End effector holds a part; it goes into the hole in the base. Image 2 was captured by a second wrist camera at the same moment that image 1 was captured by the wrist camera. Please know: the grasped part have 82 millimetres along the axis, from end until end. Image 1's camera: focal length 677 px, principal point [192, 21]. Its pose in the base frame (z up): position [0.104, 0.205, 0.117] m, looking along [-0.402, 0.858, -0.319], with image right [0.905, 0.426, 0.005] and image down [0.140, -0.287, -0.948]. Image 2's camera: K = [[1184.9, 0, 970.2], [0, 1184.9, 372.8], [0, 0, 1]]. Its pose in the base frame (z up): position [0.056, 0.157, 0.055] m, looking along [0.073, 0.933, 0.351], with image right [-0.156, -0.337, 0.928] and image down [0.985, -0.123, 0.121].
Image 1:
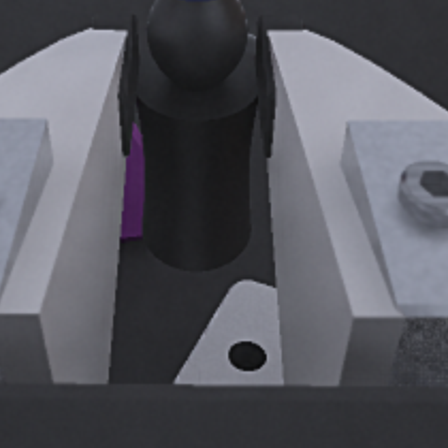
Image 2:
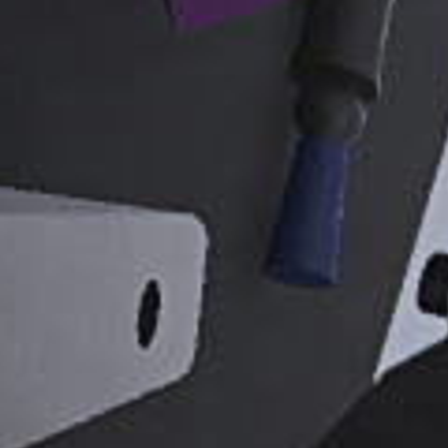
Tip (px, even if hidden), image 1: [196, 246]
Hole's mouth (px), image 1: [247, 355]
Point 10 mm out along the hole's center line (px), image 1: [248, 311]
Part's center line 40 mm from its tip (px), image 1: [197, 54]
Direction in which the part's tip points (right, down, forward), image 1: [0.00, 0.83, 0.55]
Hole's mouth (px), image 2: [148, 314]
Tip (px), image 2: [429, 281]
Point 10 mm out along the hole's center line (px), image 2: [260, 327]
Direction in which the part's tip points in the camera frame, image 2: [-0.96, -0.25, -0.13]
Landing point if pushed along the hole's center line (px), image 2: [136, 241]
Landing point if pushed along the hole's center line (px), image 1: [195, 366]
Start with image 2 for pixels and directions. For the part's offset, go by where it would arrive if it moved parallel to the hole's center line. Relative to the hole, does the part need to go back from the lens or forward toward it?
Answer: Back from the lens, 7.0 mm.
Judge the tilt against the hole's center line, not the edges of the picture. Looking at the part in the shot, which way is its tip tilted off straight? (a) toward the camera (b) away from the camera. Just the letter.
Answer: b
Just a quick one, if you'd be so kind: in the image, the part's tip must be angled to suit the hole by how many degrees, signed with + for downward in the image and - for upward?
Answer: +7°
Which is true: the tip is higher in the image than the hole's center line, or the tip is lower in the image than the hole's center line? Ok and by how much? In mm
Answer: Higher, 7.0 mm
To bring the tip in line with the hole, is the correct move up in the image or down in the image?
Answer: Down
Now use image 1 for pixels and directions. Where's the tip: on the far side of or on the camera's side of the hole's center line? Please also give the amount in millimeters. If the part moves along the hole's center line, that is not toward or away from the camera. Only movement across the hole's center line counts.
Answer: Camera's side, 3.1 mm
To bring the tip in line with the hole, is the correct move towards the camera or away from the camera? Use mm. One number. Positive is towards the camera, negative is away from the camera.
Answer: -3.1
